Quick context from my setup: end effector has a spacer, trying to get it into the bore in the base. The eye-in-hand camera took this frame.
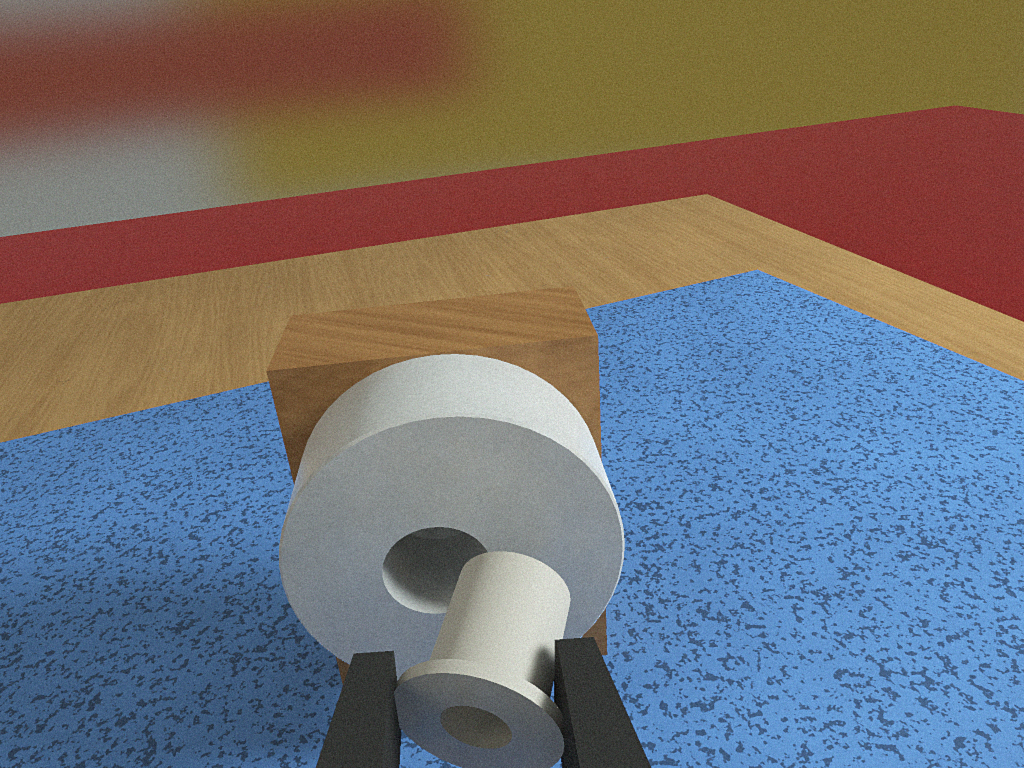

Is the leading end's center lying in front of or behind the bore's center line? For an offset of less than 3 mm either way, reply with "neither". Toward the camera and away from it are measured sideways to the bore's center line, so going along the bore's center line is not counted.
neither

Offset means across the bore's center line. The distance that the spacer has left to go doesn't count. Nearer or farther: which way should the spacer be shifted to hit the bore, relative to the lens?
Farther

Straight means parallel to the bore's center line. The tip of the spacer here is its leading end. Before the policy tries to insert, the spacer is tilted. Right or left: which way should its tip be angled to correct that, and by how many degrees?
Left, 19 degrees

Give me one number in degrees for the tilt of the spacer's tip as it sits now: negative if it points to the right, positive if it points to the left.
-19°

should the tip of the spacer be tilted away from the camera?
yes

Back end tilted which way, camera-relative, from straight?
Away from the camera.

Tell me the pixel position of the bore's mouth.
[437, 571]

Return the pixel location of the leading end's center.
[514, 590]

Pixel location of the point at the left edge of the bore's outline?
[382, 576]

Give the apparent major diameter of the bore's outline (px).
110 px

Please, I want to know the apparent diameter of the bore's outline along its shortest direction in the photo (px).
86 px

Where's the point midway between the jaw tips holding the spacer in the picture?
[476, 678]

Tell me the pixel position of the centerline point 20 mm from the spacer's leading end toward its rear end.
[480, 710]

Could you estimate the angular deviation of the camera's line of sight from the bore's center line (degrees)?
40°

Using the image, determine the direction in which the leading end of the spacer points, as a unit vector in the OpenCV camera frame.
[0.23, -0.59, 0.78]

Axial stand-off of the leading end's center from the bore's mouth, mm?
7.6 mm

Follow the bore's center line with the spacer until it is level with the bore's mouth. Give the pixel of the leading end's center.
[509, 558]
